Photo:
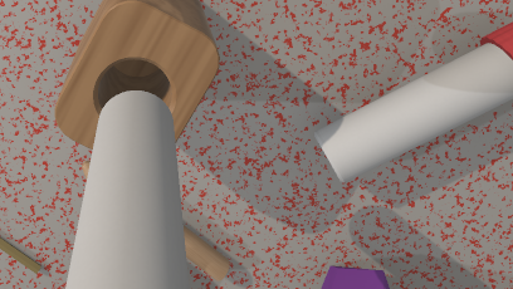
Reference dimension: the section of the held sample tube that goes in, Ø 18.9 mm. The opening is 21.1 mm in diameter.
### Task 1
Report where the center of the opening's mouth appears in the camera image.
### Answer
x=134, y=96

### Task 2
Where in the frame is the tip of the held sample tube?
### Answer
x=136, y=123

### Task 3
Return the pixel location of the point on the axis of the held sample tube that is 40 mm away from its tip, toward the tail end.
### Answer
x=130, y=241

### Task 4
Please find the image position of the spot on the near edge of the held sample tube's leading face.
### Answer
x=137, y=92

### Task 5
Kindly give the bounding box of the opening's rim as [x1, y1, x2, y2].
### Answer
[97, 61, 171, 130]

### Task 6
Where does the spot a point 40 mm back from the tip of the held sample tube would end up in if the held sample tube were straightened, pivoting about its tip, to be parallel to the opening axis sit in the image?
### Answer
x=130, y=241

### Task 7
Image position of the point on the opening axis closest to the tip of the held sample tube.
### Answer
x=133, y=123

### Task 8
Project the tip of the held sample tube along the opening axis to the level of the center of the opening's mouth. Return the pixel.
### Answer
x=137, y=96
